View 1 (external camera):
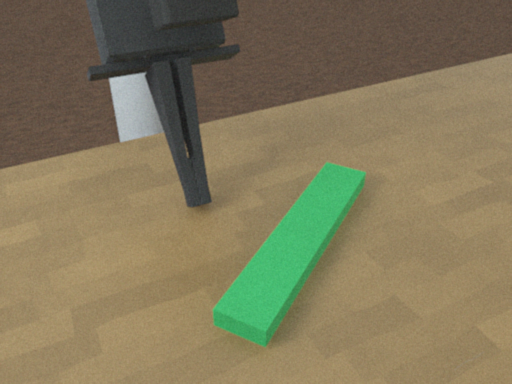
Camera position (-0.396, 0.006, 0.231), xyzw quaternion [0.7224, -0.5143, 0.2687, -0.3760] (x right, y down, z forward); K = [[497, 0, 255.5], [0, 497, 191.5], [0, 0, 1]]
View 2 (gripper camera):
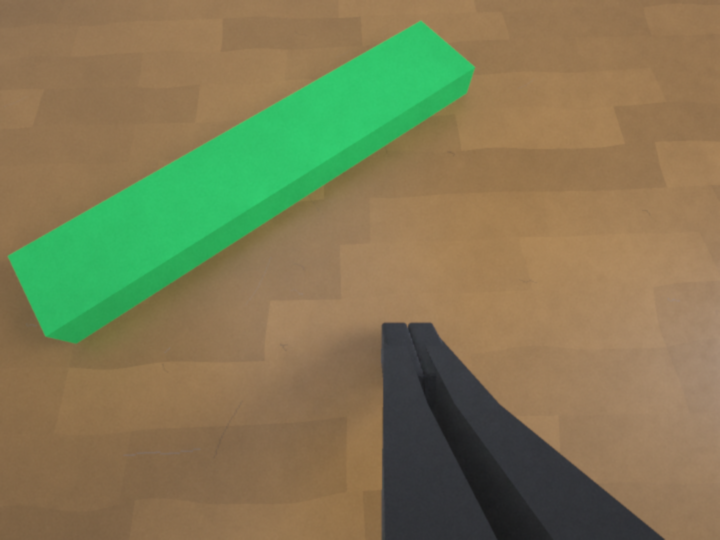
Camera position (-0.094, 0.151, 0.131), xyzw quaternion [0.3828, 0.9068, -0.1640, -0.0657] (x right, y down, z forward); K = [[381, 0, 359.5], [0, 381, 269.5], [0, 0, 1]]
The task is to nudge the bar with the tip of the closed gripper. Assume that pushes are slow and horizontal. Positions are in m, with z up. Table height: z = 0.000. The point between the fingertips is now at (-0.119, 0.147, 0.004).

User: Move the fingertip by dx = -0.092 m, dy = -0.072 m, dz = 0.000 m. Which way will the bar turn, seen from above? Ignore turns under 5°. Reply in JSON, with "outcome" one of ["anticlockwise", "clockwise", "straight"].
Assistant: {"outcome": "anticlockwise"}

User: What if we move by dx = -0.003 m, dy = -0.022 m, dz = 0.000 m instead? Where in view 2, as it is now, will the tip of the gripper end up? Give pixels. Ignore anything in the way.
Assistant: (365, 293)

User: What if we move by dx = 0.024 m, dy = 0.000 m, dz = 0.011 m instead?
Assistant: (355, 397)
